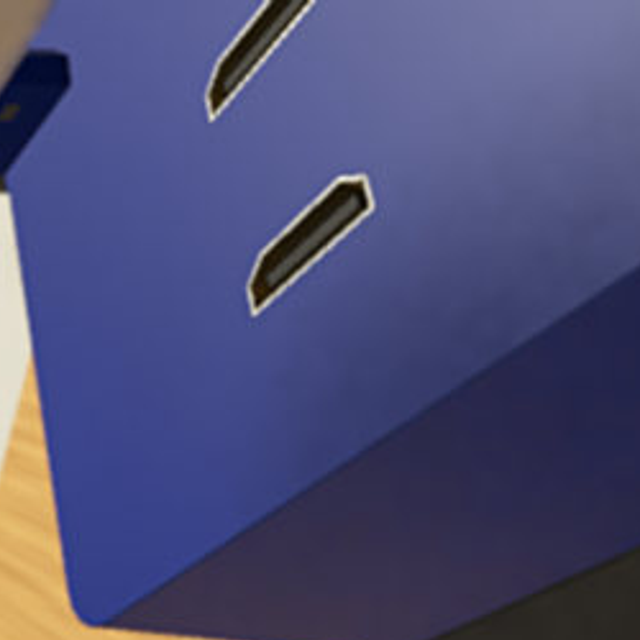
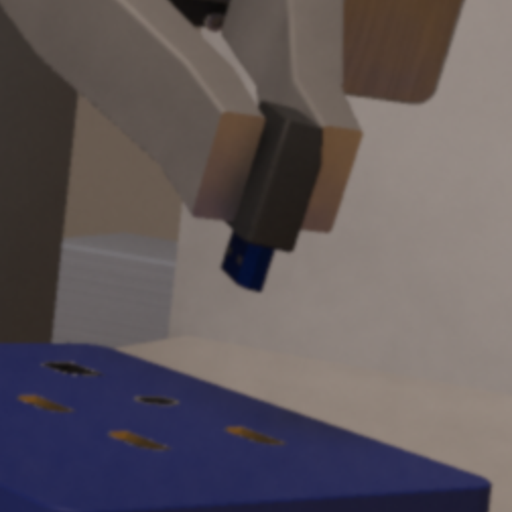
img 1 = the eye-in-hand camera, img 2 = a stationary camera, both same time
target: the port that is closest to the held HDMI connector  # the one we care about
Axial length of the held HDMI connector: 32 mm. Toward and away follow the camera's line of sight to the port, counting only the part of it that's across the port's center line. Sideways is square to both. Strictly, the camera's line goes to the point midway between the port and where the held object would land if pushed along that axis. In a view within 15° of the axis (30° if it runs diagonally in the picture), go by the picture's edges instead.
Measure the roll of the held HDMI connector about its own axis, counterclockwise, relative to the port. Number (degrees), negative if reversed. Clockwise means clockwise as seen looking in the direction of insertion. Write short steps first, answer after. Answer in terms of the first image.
Across its tip, its midline runs from (33, 84) to (38, 133)
Matched to the port, that would run from (30, 89) to (41, 128)
So it's rolled about 16° clockwise
Answer: -16
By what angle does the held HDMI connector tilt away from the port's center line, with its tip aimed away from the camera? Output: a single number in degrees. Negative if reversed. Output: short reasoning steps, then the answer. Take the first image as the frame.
If it were straight, the held HDMI connector would be seen about 63° from end-on
It's seen about 65° from end-on
Its tail end leans 65 - 63 = 2° farther from the camera, so its tip points closer to the camera
Answer: -2
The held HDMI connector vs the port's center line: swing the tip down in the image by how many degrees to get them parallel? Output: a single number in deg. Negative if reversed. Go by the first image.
12
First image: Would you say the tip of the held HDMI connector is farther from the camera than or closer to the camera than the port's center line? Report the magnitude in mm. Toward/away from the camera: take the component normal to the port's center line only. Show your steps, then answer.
The first image: tip at (35, 108), port at (304, 241)
The second image: tip at (238, 279), port at (252, 435)
Let g be the gap along the axis, d the offset away from the first image's camera, and s the offset downward in the first image
s ≈ -4.3 mm
In the first image it looks 26.6 mm out along the axis: 0.77 g + 0.64 d + 0.01 s = 26.6
In the second image it looks 28.1 mm out along the axis: 0.98 g - 0.18 d - 0.05 s = 28.1
Solving: g = 29.6 mm, d = 6.1 mm
Answer: Farther, 6.1 mm
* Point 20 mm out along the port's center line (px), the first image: (138, 195)
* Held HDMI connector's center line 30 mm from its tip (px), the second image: (288, 125)
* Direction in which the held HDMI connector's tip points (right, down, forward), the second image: [-0.31, 0.94, 0.12]
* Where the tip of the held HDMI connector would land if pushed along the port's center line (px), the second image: (221, 437)
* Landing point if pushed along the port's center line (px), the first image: (286, 183)
